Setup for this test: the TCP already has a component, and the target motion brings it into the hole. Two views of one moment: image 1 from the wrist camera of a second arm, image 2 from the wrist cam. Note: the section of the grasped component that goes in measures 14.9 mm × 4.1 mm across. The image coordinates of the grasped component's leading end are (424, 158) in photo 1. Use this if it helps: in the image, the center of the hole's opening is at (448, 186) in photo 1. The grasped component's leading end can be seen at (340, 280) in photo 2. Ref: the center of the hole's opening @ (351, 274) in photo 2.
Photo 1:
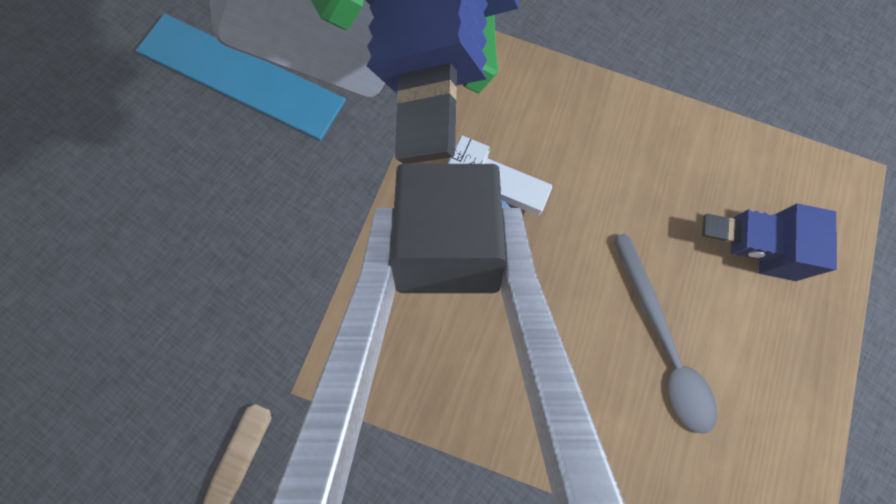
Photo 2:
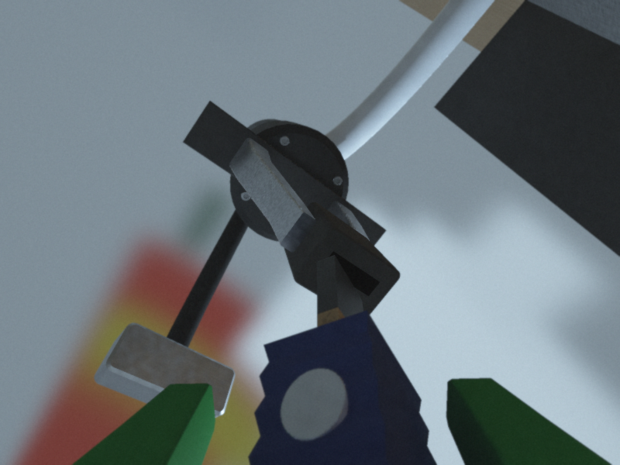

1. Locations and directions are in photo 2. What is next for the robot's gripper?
Swing the component's back end 11 deg to the right and 16 deg toward the top of the picture, pivoting on its tip. Turn it 24 deg anticlockwise, as seen from its back end. Shift the component 5 mm to the right and 3 mm toward the bottom of the picture. Then push it straight in.

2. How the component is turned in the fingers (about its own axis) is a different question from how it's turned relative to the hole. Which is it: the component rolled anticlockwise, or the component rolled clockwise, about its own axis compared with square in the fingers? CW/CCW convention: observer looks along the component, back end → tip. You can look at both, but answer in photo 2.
Anticlockwise
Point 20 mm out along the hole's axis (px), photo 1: (448, 126)
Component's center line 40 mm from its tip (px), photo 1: (429, 15)
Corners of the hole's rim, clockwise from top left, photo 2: (333, 251), (380, 282), (368, 296), (321, 266)
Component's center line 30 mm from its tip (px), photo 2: (350, 411)
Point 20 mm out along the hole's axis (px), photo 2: (380, 317)
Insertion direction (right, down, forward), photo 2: [-0.18, -0.32, 0.93]
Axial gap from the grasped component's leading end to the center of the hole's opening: 8 mm
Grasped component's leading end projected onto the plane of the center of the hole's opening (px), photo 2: (331, 265)
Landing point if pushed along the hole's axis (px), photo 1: (423, 184)
